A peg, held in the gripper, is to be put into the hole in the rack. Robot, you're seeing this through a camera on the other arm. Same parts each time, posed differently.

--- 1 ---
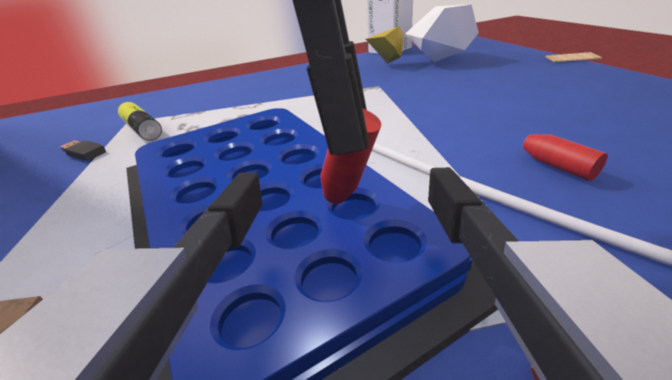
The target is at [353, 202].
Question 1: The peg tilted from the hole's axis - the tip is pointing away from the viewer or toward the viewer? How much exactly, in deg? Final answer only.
Away, 9.2°

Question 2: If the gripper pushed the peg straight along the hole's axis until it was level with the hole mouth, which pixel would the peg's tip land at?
[335, 204]

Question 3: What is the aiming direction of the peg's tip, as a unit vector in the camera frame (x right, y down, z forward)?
[-0.24, 0.71, 0.66]

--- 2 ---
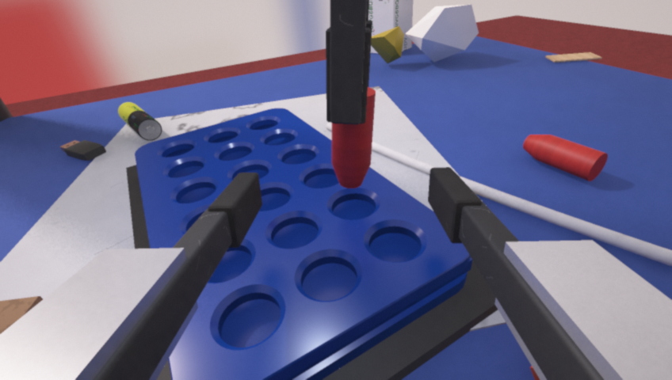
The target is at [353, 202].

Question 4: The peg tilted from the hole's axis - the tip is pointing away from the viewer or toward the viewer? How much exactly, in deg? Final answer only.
Toward, 2.7°

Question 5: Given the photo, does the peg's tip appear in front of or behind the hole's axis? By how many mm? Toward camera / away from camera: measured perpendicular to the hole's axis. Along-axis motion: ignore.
Behind, 2.1 mm

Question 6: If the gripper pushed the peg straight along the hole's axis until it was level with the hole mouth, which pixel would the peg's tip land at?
[351, 200]

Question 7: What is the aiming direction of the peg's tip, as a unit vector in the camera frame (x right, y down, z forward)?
[-0.01, 0.85, 0.53]

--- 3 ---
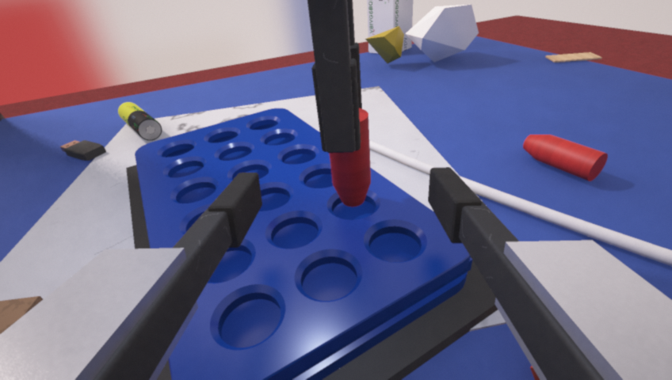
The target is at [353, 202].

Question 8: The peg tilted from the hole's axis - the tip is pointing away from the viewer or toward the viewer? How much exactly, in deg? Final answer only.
0.0°

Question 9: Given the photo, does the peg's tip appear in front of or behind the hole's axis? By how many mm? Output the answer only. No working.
0.0 mm

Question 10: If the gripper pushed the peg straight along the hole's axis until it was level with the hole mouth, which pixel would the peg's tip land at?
[353, 202]

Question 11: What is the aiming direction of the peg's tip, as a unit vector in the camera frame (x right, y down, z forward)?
[0.09, 0.82, 0.57]

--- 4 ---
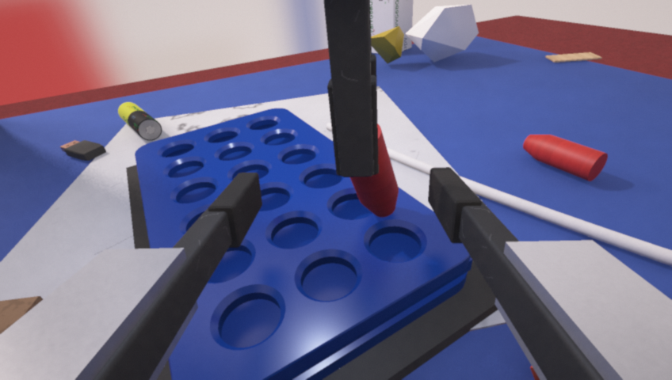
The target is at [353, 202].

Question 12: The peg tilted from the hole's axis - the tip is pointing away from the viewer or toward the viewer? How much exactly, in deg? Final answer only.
Away, 11.2°

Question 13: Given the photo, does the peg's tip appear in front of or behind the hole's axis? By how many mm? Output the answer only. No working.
In front, 6.7 mm

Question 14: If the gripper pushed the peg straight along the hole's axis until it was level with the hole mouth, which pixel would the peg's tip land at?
[384, 211]

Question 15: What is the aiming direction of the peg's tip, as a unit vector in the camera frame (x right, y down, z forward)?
[0.32, 0.66, 0.67]

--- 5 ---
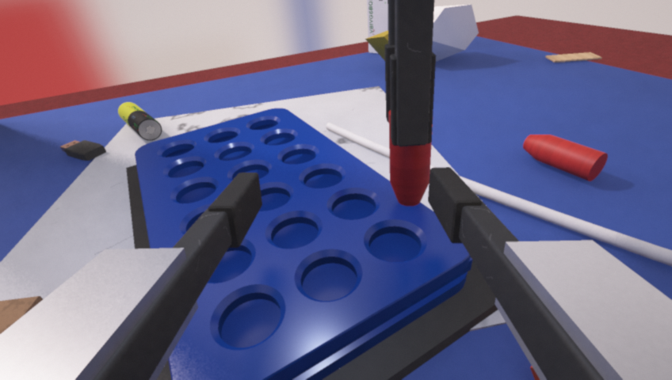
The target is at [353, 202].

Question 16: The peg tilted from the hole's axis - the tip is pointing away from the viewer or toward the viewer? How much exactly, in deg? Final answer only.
Toward, 4.0°

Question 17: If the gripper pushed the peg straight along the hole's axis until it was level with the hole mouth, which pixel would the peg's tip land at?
[409, 201]

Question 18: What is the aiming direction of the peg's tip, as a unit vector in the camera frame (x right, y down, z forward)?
[0.09, 0.86, 0.51]

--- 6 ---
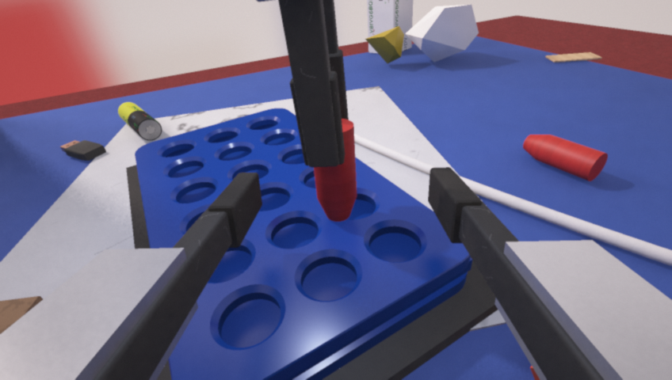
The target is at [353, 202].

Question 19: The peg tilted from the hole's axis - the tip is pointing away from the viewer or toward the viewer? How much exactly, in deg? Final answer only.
Toward, 3.8°

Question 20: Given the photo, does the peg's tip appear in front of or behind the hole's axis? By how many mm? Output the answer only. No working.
In front, 8.0 mm

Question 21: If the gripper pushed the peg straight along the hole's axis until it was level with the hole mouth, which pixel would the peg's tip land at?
[338, 215]

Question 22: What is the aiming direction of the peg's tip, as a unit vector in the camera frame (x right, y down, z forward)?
[0.07, 0.86, 0.51]

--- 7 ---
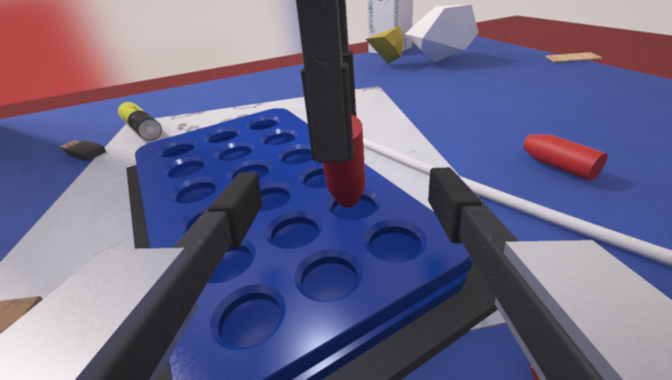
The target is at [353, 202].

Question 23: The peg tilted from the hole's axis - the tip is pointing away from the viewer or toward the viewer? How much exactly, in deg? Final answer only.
Away, 14.1°

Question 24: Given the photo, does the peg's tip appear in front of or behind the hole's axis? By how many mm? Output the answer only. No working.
0.0 mm

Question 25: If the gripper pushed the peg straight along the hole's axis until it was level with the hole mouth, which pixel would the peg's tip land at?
[348, 203]

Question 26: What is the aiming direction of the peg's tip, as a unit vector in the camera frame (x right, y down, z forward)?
[0.10, 0.65, 0.75]

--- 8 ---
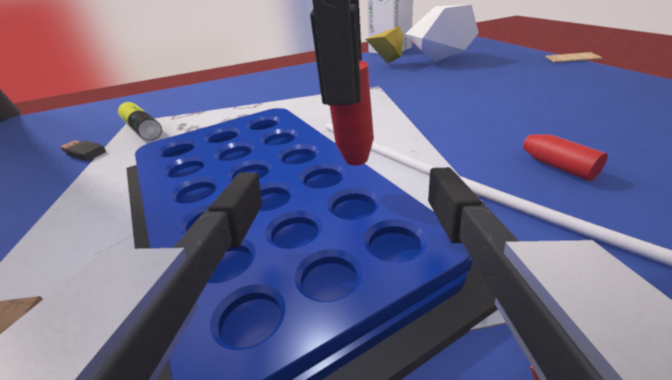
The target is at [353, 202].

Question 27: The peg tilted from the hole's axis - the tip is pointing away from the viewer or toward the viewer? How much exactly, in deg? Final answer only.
Toward, 0.4°

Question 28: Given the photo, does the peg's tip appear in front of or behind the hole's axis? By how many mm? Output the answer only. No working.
Behind, 7.5 mm

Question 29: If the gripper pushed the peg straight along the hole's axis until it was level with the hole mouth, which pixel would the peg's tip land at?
[358, 192]

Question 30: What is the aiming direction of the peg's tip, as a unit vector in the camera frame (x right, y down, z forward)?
[0.14, 0.82, 0.56]
